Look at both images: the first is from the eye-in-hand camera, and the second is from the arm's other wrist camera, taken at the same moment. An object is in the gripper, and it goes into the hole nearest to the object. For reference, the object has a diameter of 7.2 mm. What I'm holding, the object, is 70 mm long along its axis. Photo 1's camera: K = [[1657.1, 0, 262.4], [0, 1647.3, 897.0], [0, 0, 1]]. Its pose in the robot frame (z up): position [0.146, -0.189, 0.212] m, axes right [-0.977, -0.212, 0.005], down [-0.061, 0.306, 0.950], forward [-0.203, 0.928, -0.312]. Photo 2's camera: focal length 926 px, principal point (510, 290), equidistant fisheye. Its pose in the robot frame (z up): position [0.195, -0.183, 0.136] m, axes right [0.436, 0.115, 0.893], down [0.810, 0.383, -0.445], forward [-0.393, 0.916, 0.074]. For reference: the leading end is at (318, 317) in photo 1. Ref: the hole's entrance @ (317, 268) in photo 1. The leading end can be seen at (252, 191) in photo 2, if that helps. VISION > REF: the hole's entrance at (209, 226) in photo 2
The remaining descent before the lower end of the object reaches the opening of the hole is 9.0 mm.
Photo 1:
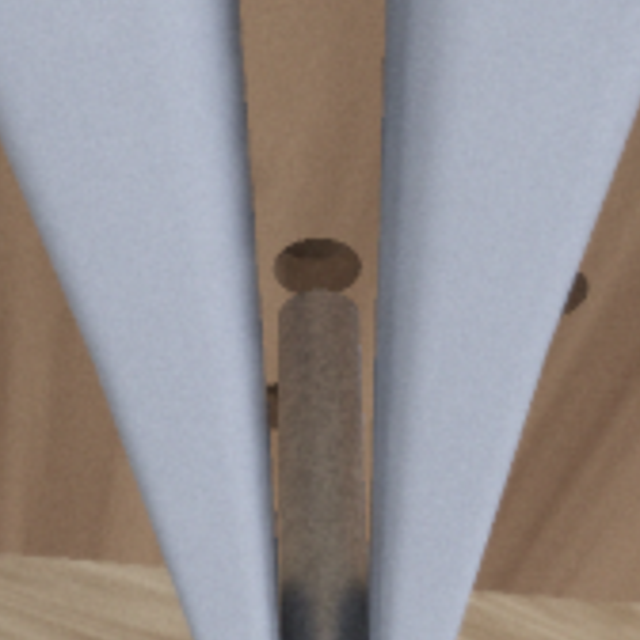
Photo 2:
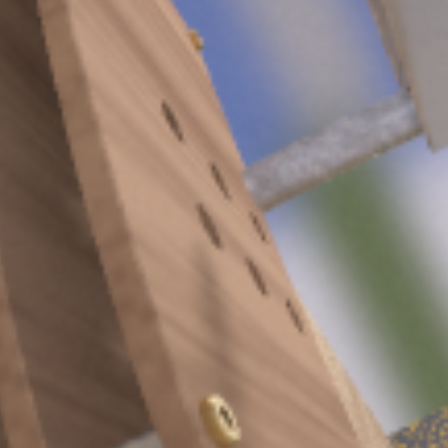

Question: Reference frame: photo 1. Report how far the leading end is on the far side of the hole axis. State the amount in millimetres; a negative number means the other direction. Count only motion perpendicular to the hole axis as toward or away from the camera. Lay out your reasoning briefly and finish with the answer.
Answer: Photo 1: leading end at (318, 317), hole at (317, 268)
Photo 2: leading end at (252, 191), hole at (209, 226)
Let g be the gap along the axis, d the offset away from photo 1's camera, and s the offset to the right in photo 1
s ≈ 0.1 mm
In photo 1 it looks 4.0 mm out along the axis: 0.78 g + 0.63 d = 4.0
In photo 2 it looks 8.0 mm out along the axis: 0.98 g + 0.17 d + 0.06 s = 8.0
Solving: g = 9.0 mm, d = -4.8 mm
Answer: -4.8
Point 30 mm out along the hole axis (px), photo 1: (322, 558)
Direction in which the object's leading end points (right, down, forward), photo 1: [-0.01, -0.95, 0.31]
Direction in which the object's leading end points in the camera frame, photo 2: [-0.89, 0.44, -0.07]
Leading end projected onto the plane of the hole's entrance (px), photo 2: (199, 219)
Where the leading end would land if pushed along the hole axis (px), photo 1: (317, 232)
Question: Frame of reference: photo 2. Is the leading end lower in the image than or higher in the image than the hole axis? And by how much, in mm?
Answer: Higher, 1.7 mm
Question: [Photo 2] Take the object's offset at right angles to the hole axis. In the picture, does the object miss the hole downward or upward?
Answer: It misses upward in the picture.
